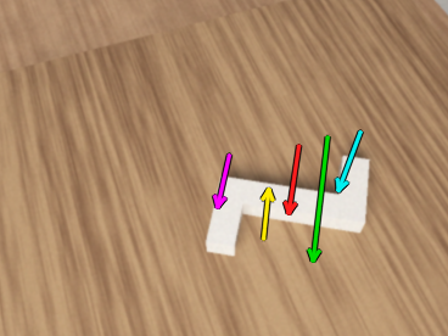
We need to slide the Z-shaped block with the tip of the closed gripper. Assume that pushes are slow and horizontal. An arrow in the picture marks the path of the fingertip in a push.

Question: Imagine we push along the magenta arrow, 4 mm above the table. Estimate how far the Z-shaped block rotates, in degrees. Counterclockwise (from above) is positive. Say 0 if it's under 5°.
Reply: 24
